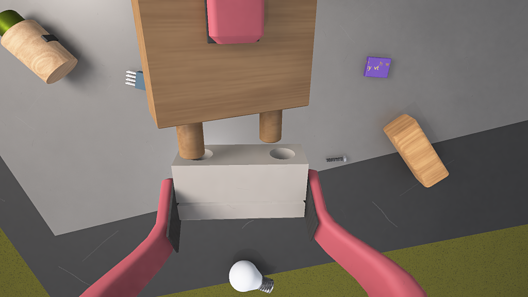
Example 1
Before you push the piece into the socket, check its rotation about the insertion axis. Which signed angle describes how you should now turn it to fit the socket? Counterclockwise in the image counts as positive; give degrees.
-24.5°
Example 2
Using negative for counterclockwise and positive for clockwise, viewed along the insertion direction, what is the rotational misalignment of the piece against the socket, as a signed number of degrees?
-24.5°
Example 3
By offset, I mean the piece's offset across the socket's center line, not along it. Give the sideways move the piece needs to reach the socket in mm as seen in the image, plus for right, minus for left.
+2.7 mm
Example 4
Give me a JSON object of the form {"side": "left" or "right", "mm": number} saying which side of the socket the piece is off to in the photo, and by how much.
{"side": "left", "mm": 2.7}
